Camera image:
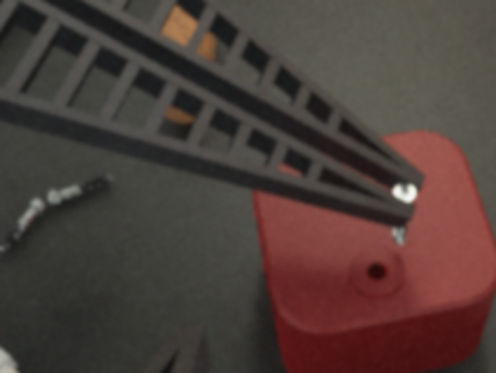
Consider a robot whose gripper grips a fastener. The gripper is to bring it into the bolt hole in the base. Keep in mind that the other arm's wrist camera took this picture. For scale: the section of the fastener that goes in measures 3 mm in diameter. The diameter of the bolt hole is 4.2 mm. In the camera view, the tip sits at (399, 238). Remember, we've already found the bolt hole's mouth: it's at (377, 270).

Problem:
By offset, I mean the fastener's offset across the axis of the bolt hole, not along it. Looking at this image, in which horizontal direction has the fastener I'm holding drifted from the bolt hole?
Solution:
To the right.

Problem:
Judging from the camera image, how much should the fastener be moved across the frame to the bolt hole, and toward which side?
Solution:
4.4 mm toward the left
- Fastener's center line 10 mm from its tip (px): (402, 211)
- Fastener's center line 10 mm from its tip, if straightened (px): (402, 213)
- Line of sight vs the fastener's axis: 34 degrees
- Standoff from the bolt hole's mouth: 2.4 mm

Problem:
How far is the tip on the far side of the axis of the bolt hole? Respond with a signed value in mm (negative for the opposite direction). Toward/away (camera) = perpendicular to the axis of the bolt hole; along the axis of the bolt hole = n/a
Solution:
7.1
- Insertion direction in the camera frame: [-0.01, 0.48, 0.87]

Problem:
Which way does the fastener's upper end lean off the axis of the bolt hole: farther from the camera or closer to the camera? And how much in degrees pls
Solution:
3 degrees farther
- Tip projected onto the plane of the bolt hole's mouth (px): (399, 243)
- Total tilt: 3 degrees
